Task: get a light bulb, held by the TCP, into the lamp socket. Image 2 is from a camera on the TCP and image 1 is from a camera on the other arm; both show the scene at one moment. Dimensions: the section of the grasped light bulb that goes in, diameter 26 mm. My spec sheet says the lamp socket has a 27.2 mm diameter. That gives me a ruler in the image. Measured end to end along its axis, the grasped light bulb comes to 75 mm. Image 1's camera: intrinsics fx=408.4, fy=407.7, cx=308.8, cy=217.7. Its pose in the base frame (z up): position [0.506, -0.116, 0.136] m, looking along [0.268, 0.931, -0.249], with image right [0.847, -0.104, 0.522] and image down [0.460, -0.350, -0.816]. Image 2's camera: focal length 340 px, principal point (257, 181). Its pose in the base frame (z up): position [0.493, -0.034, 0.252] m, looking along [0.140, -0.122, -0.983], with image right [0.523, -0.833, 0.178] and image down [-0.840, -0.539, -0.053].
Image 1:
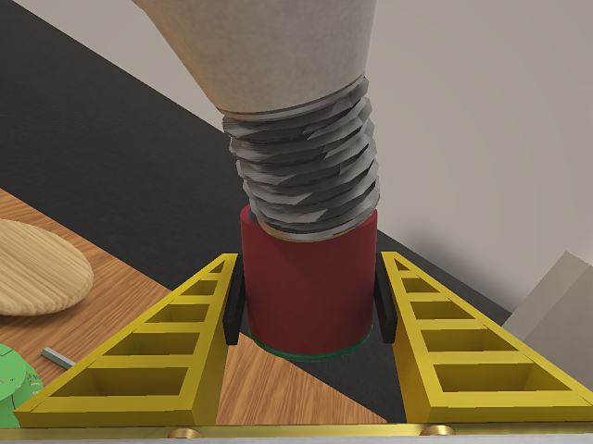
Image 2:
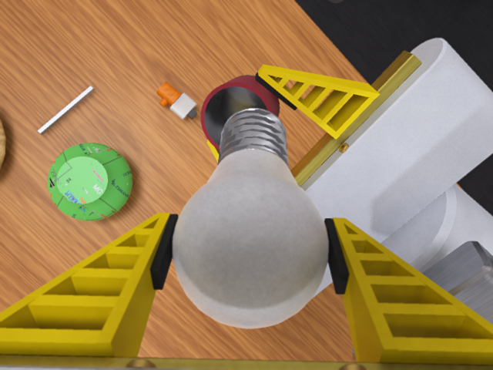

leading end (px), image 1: (317, 202)
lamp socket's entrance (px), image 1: (308, 210)
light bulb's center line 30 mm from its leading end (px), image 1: (281, 50)
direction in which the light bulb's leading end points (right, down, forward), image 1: [0.20, 0.77, 0.61]
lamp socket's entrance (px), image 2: (236, 120)
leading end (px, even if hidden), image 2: (254, 134)
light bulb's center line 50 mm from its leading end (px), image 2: (251, 234)
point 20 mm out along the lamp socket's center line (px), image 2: (225, 133)
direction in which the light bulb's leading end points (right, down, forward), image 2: [0.01, -0.69, 0.72]
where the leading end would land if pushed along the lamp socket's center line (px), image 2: (255, 131)
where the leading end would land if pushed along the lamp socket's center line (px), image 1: (317, 223)
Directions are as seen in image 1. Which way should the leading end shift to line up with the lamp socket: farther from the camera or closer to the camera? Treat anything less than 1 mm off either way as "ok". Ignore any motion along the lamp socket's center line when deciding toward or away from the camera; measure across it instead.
farther
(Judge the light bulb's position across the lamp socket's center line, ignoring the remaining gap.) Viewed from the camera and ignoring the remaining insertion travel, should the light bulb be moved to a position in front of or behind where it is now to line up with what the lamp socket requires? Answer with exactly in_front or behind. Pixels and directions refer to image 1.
behind
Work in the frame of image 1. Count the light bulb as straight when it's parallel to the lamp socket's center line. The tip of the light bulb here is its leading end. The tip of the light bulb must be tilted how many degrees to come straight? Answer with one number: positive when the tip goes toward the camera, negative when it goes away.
+19°
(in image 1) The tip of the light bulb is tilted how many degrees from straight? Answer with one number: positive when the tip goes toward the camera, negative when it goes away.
-19°
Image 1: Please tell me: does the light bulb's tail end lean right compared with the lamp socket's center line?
no
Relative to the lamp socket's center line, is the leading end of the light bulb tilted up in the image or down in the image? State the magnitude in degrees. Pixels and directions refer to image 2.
up, 21°
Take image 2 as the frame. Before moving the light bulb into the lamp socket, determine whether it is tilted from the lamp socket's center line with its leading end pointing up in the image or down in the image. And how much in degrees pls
up, 21°
